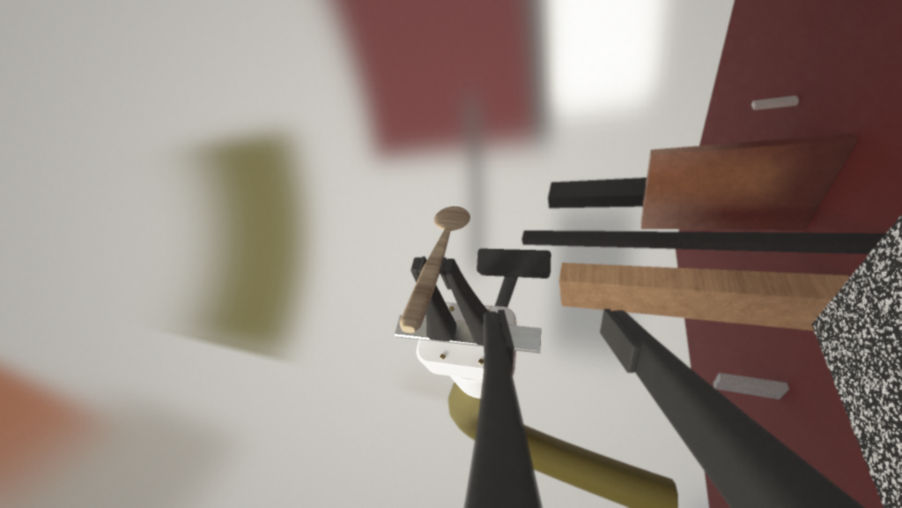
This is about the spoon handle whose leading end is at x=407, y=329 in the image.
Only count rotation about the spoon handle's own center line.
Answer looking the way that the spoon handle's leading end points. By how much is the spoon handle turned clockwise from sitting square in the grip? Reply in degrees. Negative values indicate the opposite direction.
-7.3
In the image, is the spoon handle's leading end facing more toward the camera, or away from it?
toward
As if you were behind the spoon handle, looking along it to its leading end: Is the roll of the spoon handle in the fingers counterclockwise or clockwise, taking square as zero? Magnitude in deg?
7.3° counterclockwise
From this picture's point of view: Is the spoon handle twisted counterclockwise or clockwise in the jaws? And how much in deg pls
7.3° clockwise
